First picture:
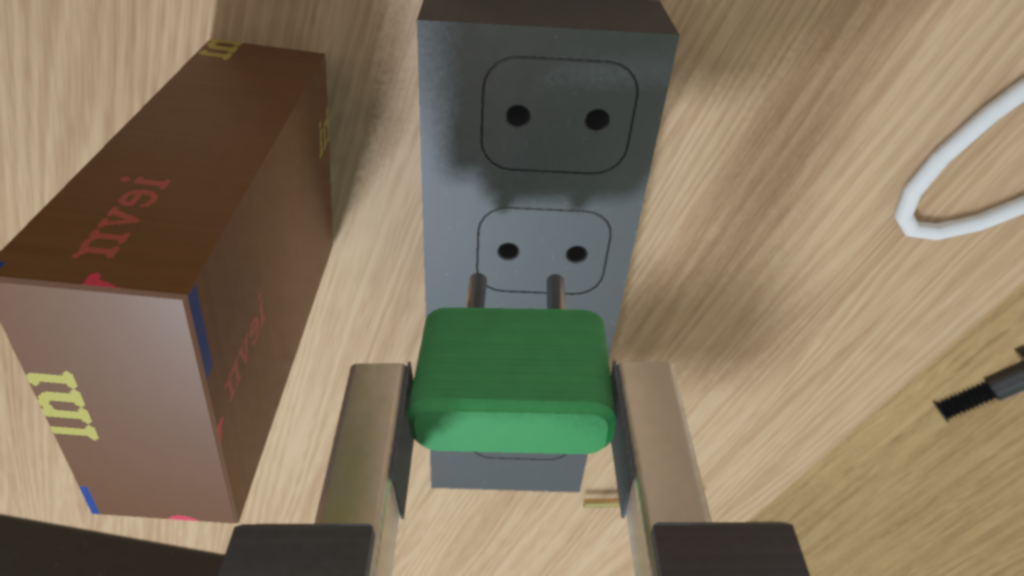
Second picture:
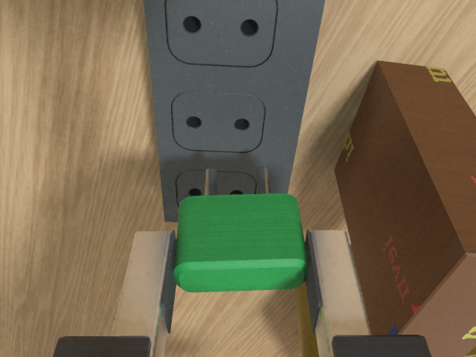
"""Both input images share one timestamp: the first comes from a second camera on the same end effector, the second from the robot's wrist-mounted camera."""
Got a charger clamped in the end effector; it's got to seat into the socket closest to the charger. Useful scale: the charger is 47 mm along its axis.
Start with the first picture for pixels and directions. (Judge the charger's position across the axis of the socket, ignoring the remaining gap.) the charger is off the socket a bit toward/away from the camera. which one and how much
toward, 7.2 mm
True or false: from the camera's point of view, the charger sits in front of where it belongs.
True
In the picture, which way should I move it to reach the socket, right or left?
right
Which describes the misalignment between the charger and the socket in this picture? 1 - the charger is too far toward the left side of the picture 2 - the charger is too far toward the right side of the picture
1
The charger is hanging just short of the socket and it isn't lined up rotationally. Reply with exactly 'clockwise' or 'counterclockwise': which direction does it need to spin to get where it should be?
clockwise
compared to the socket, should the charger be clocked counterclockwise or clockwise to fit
clockwise
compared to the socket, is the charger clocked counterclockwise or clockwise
counterclockwise
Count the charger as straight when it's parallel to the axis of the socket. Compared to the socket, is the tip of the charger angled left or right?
Right.
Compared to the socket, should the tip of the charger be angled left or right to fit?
Left.
